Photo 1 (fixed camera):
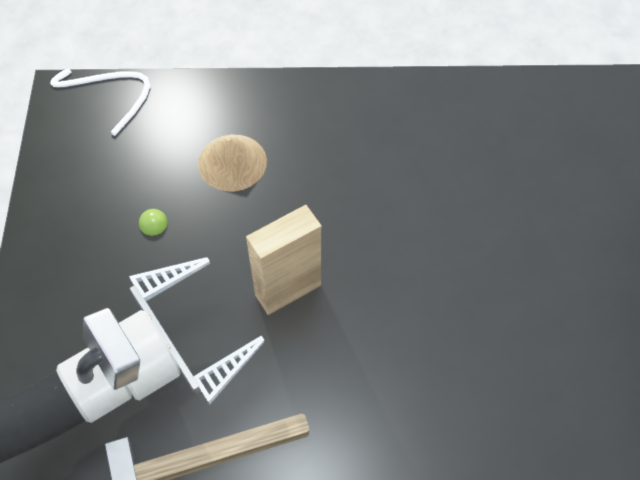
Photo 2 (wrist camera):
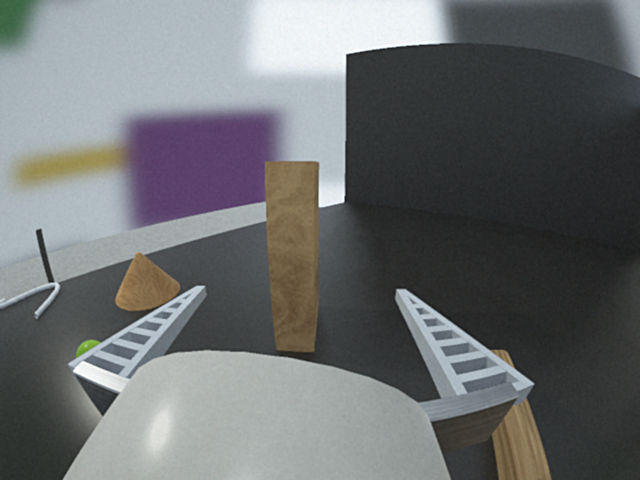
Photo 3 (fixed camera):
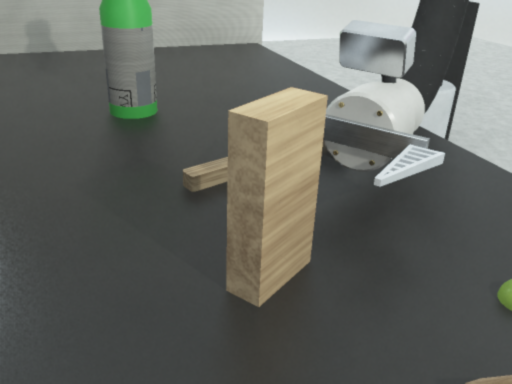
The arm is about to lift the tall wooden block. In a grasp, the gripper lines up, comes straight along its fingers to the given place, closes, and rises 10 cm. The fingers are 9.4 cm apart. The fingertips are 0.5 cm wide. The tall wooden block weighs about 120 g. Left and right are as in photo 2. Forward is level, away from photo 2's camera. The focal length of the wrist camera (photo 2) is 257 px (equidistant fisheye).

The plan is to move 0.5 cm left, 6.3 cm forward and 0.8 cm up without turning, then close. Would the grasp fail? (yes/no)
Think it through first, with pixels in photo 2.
Open fingertips: (233, 239) and (365, 240)
Their height above the table: 7.0 cm
Way in: clear.
The fingers overlap it by 3.4 cm from their tips.
Width at the pads: 2.6 cm
Once gripped, the pads press on it head-on.
Weight: about 120 g
Center of mass: (297, 252)
The pads can hold that.
Answer: no

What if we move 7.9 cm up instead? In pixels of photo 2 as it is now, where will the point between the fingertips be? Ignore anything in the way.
(296, 118)

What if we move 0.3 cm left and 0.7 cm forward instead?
(292, 287)

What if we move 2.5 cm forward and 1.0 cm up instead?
(301, 257)

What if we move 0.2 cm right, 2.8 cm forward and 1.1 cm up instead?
(304, 253)
